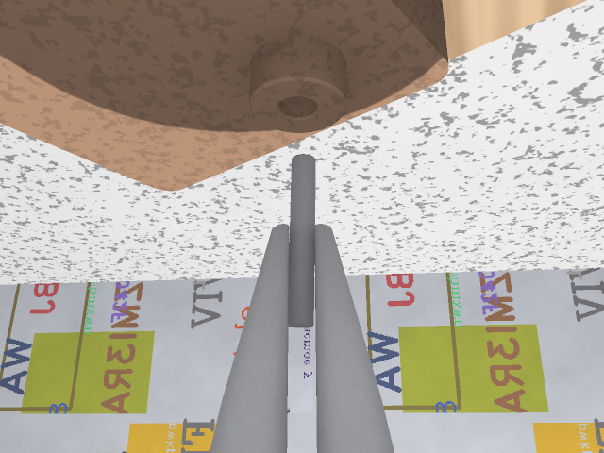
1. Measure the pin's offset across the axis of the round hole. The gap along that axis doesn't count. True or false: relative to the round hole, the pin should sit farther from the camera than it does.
False

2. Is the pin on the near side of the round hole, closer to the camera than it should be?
No

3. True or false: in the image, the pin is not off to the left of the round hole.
True

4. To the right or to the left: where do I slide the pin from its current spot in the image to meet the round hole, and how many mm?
To the left, 1.0 mm

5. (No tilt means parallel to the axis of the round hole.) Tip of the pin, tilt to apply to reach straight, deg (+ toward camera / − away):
-6.8°

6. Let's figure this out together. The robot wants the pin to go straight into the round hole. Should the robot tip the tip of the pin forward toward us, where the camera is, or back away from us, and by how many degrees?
Back away from us, 6.8 degrees.

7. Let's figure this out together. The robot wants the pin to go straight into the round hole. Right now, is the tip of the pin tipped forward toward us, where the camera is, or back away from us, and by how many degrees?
Forward toward us, 6.8 degrees.
